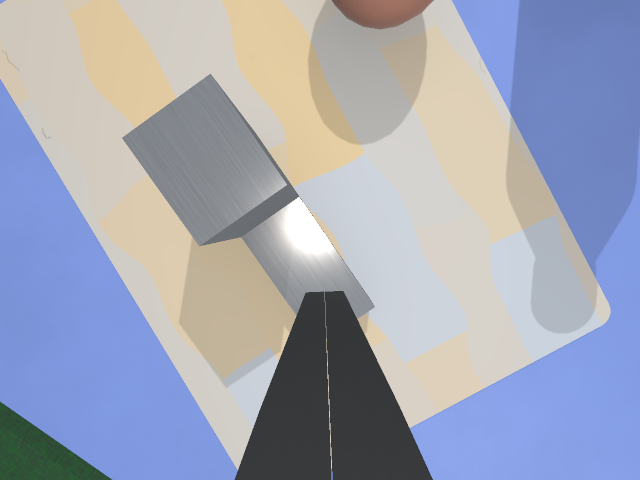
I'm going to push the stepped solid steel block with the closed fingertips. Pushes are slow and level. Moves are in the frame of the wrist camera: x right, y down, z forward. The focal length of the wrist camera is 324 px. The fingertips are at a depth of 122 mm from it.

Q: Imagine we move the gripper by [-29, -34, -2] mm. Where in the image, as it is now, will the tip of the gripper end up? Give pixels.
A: [245, 207]

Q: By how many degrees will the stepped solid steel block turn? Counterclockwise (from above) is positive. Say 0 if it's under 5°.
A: 0

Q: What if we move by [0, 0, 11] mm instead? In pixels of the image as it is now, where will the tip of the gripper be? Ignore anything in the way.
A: [324, 294]

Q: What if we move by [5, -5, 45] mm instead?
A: [334, 273]
